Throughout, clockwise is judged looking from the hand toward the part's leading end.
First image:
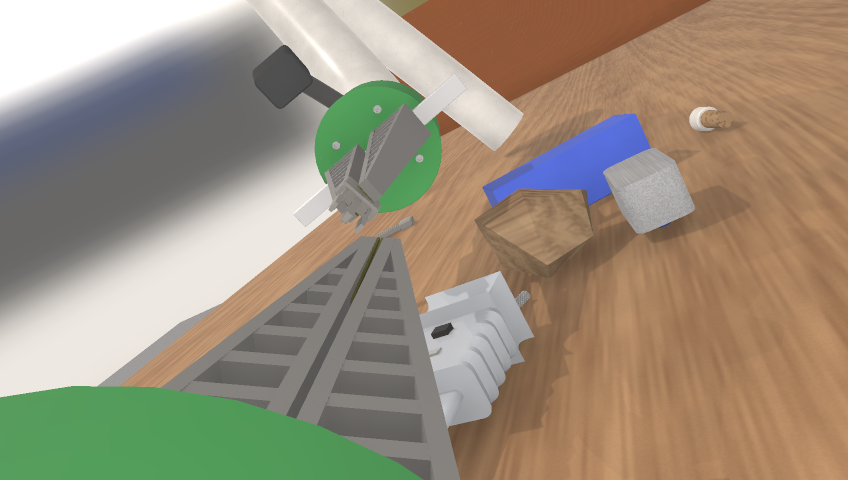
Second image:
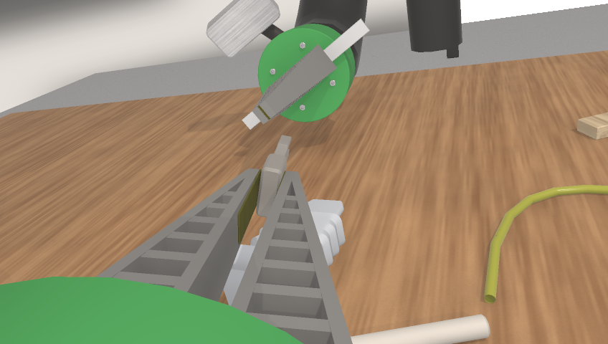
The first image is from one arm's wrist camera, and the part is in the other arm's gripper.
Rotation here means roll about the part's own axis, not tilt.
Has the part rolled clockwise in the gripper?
yes
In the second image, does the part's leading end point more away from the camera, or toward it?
away
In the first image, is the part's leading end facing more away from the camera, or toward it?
toward
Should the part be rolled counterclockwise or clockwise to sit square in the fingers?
counterclockwise
